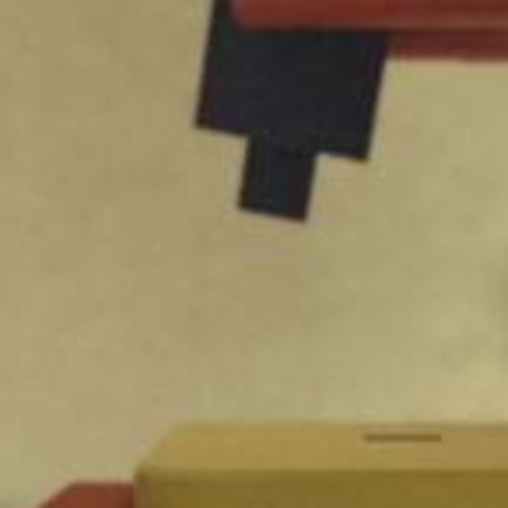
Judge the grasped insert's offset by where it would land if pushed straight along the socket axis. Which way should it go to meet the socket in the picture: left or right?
Right
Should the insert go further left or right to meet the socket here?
right
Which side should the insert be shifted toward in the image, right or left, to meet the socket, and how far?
Right, 11.0 mm
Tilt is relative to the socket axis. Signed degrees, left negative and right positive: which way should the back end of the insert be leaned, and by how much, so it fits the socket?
-11°
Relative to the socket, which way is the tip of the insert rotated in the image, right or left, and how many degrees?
Left, 11 degrees
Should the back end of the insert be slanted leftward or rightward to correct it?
It should be slanted leftward.
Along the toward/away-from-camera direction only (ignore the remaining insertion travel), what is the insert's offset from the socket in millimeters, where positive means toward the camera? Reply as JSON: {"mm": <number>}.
{"mm": 5.2}
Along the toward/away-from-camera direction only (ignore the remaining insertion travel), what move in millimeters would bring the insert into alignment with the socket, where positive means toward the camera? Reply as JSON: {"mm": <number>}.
{"mm": -5.2}
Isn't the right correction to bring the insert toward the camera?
No
